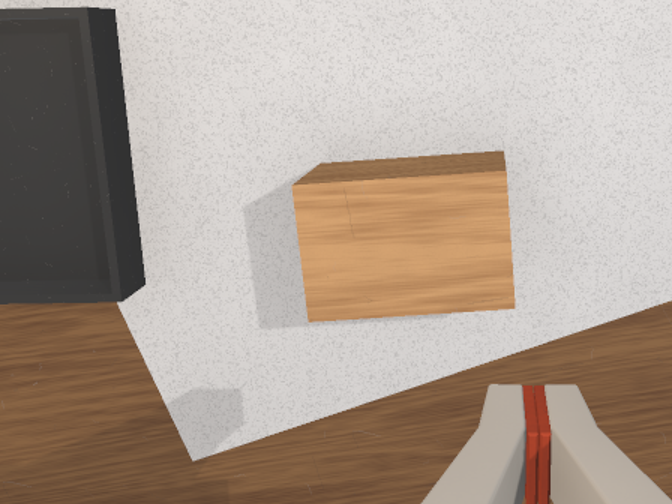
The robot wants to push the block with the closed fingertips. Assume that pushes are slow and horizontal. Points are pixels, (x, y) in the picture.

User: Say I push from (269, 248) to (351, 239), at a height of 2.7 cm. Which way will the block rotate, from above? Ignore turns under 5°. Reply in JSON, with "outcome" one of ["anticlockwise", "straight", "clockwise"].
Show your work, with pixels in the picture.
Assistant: In the picture, it goes mostly right.
The center of mass is at (411, 231).
The push's line passes through the center of mass.
Pushing right, through the center of mass, slides it with almost no turn.
Answer: {"outcome": "straight"}
